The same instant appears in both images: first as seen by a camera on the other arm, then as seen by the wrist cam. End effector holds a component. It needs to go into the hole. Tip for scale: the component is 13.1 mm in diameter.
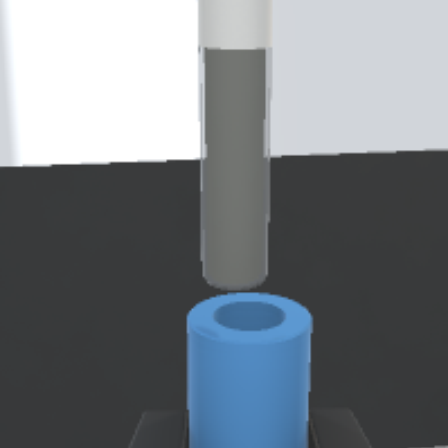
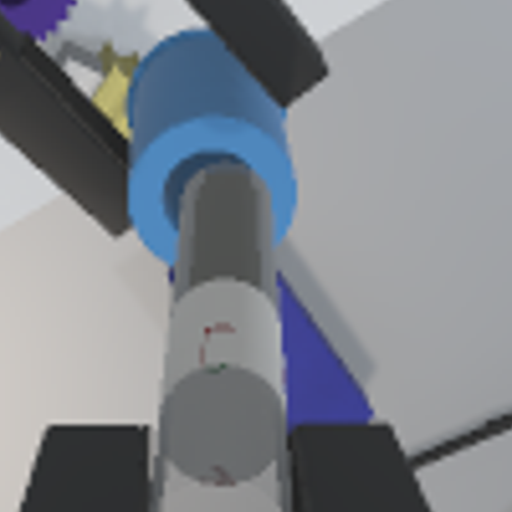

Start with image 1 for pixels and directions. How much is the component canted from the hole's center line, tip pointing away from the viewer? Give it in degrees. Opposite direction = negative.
4

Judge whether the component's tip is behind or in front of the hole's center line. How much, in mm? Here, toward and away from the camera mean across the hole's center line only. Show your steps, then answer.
Image 1: tip at (234, 277), hole at (249, 315)
Image 2: tip at (226, 203), hole at (212, 197)
Let g be the gap along the axis, d the offset away from image 1's camera, and s the offset to the right in image 1
s ≈ -3.0 mm
In image 1 it looks 7.5 mm out along the axis: 0.92 g + 0.4 d = 7.5
In image 2 it looks 1.0 mm out along the axis: 0.38 g + 0.77 d + 0.52 s = 1.0
Solving: g = 8.5 mm, d = -0.9 mm
=> In front, 0.9 mm
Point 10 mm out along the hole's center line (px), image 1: (250, 269)
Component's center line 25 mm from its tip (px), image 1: (235, 156)
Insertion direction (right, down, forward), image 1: [-0.01, 0.96, 0.27]
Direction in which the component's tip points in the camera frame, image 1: [-0.01, 0.94, 0.33]
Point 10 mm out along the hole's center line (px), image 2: (213, 223)
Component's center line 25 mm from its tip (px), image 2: (225, 267)
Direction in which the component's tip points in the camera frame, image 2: [-0.01, -0.17, 0.99]
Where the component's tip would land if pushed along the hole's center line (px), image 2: (225, 181)
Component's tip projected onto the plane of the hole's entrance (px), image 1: (234, 316)

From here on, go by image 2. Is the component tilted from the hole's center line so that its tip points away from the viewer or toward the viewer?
Away

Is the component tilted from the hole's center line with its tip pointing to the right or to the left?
Right

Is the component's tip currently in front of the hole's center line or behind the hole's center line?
In front
